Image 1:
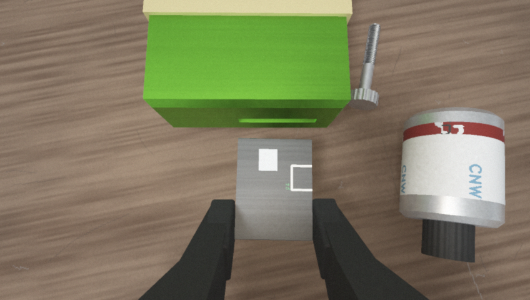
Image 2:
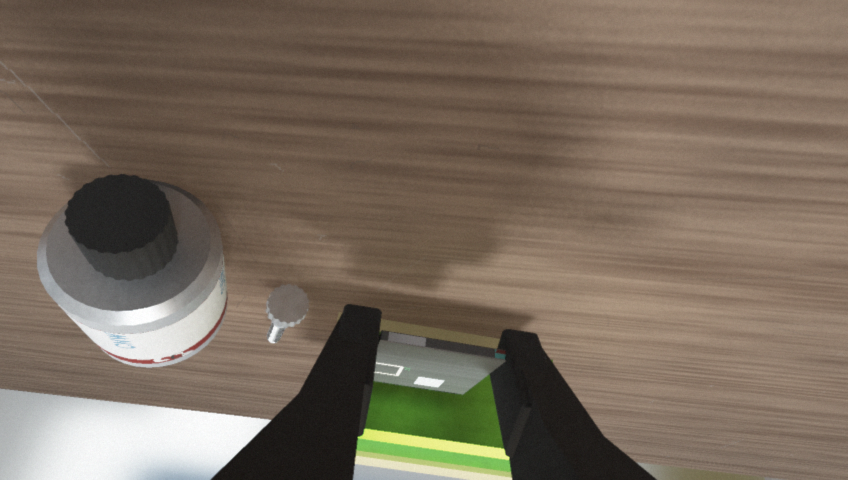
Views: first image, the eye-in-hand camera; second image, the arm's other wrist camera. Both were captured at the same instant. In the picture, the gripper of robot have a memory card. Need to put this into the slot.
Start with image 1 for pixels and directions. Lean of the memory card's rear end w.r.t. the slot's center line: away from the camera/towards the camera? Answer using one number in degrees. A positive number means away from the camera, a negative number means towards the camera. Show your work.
If it were straight, the memory card would be seen about 78° from end-on
It's seen about 77° from end-on
Its rear end leans 78 - 77 = 1° towards the camera, so its leading end points away from the camera
=> -1

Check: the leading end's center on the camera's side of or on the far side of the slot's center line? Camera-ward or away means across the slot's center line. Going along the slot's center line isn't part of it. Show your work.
Image 1: leading end at [274, 139], slot at [277, 120]
Image 2: leading end at [414, 382], slot at [407, 377]
Let g be the gap along the axis, d the offset away from image 1's camera, and s the offset to the right in image 1
s ≈ -0.9 mm
In image 1 it looks 6.1 mm out along the axis: 0.96 g + 0.27 d = 6.1
In image 2 it looks -0.2 mm out along the axis: 0.26 g + 0.86 d - 0.43 s = -0.2
Solving: g = 7.2 mm, d = -2.8 mm
=> Camera's side

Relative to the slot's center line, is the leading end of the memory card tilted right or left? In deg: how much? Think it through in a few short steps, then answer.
Leading end at [274, 139]
30 mm back along its center line: [273, 233]
If it were straight, that would be at [275, 233]
The difference has a component of 2.0 px left
At about 3.21 px/mm, that's 2.0 / 3.21 = 0.6 mm
Its rear end leans asin(0.6 / 30) = 1° that way, so its leading end points right
=> Right, 1°

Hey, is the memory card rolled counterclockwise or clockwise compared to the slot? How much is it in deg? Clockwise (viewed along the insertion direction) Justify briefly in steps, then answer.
Across its leading end, its midline runs from [238, 138] to [311, 139]
Matched to the slot, that would run from [238, 138] to [311, 140]
So it's rolled about 1° counterclockwise
=> Counterclockwise, 1°

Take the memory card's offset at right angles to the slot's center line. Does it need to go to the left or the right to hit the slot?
right

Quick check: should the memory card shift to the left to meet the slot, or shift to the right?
It should shift to the right.

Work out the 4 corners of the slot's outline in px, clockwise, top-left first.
[238, 118], [317, 118], [314, 122], [239, 122]

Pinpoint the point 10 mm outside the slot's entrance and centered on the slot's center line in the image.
[277, 149]

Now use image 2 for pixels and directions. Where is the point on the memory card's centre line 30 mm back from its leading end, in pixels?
[442, 348]

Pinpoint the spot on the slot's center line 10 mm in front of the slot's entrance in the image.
[413, 367]

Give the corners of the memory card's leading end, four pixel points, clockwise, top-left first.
[366, 371], [463, 385], [462, 394], [365, 379]

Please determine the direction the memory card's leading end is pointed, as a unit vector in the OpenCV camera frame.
[-0.19, 0.47, 0.86]

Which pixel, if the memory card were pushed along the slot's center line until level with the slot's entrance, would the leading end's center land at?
[410, 389]

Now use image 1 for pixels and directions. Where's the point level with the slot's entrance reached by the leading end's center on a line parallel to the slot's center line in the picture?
[274, 118]
